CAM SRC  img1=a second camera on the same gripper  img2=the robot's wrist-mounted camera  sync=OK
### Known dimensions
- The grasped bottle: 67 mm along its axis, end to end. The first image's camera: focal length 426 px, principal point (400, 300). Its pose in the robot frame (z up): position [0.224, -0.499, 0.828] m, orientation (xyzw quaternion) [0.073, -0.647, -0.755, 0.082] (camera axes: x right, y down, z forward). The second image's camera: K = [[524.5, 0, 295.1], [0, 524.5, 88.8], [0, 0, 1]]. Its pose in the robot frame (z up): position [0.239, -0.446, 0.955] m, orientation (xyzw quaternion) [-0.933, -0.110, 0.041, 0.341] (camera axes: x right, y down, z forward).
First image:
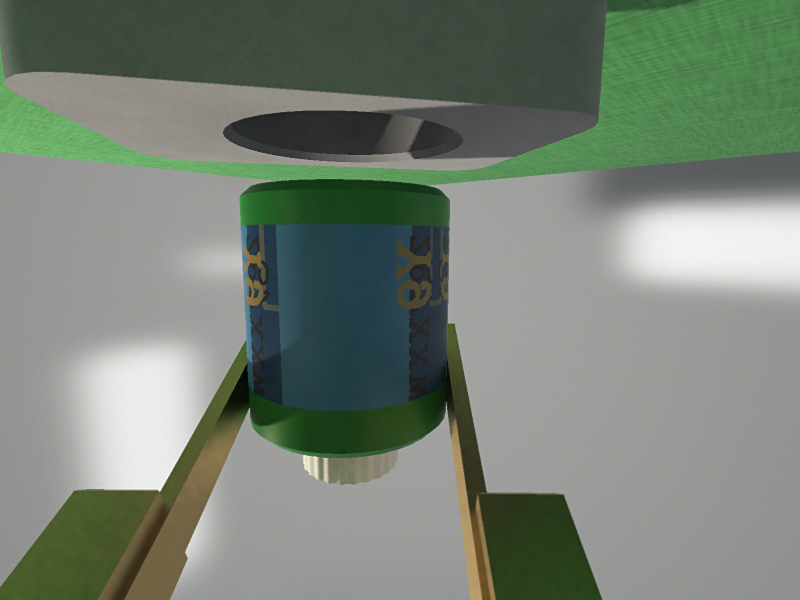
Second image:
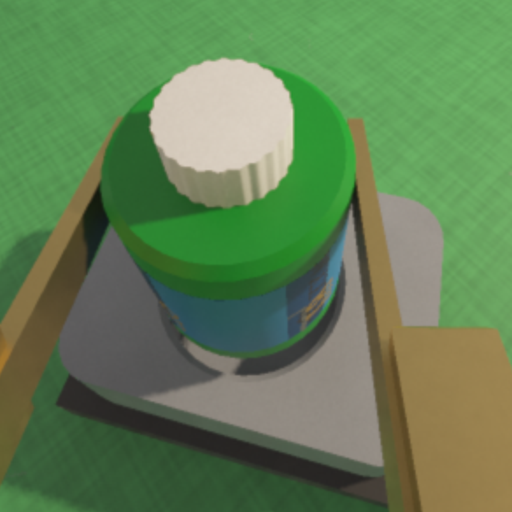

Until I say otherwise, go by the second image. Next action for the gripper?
It's lined up and straight, so guide it straight in.
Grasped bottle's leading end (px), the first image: (347, 191)
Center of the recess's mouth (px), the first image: (347, 143)
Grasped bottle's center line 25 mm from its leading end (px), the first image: (349, 297)
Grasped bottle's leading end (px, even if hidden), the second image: (249, 262)
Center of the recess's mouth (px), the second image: (252, 276)
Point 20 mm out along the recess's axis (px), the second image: (247, 247)
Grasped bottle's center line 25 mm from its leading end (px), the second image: (241, 220)
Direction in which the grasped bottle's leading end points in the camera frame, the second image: [0.00, 0.64, 0.77]
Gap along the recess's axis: 11.0 mm
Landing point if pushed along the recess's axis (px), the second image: (252, 277)
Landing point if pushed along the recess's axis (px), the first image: (347, 143)
